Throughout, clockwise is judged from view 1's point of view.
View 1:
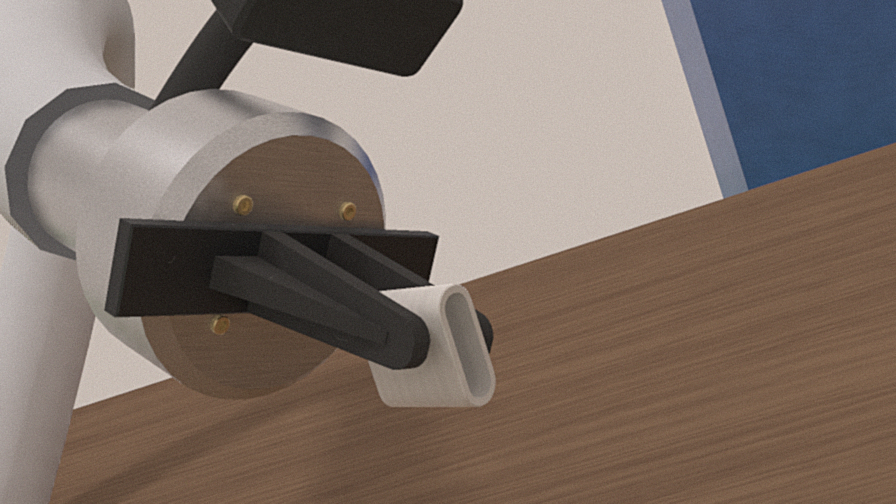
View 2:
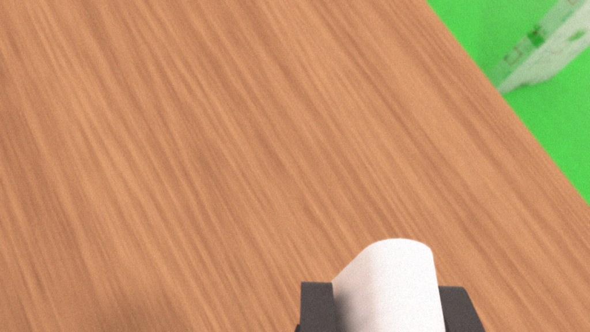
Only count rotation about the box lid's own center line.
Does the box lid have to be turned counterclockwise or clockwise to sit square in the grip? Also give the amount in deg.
clockwise, 21 degrees
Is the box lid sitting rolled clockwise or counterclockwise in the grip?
counterclockwise
